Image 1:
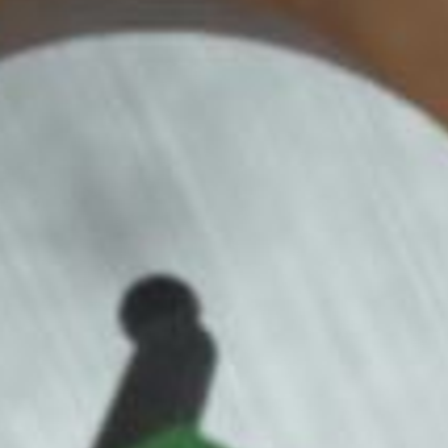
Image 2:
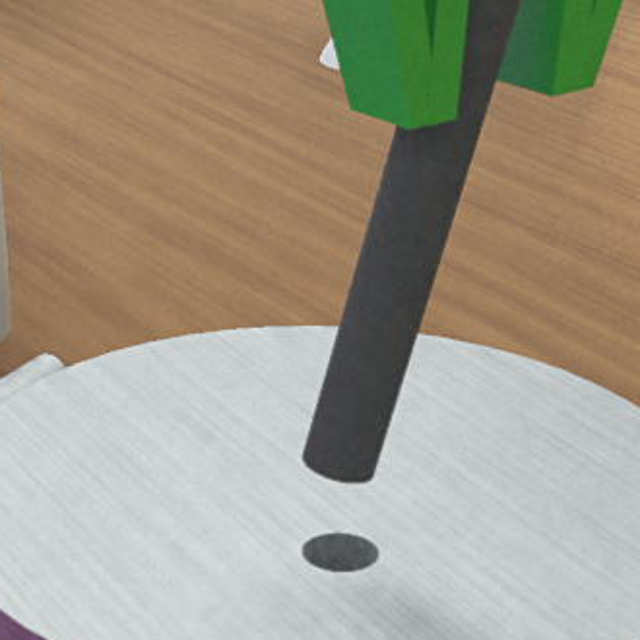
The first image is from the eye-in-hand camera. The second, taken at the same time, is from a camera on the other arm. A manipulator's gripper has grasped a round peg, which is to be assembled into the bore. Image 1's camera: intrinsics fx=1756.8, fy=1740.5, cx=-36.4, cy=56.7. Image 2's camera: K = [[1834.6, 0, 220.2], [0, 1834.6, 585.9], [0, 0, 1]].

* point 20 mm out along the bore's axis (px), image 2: (350, 332)
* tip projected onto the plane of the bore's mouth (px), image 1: (165, 319)
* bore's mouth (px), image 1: (159, 314)
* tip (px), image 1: (176, 353)
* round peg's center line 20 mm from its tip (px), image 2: (405, 237)
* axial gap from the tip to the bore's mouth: 8 mm
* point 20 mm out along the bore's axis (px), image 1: (189, 408)
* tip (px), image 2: (337, 465)
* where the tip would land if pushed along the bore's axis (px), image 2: (334, 549)

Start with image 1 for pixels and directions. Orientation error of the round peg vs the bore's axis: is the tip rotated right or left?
right
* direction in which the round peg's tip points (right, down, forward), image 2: [-0.23, 0.84, 0.49]
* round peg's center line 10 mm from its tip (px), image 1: (159, 403)
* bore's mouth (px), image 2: (340, 552)
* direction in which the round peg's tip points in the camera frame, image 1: [0.24, -0.18, 0.96]

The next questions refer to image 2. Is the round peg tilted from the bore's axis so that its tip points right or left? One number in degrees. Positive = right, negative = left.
-13

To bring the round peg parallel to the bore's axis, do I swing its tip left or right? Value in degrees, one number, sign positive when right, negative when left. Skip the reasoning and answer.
13
